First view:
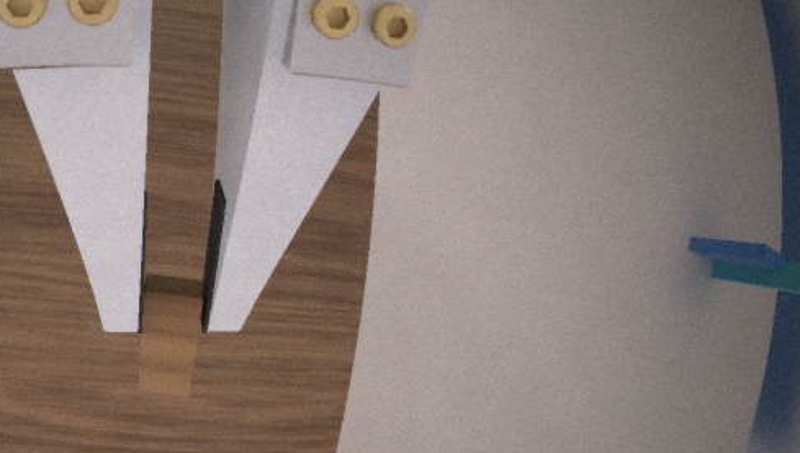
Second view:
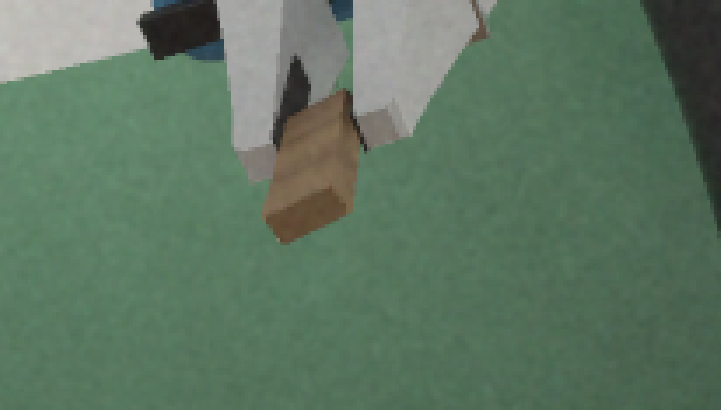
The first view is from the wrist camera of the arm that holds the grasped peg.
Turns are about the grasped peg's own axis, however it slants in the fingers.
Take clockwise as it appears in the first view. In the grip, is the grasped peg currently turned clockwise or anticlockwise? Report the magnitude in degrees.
clockwise, 11°
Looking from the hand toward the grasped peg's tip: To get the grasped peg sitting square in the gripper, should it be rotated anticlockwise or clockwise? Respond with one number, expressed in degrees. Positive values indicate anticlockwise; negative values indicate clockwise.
11
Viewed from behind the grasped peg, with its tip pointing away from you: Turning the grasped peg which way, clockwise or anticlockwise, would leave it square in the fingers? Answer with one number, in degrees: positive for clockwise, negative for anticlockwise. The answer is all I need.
-11
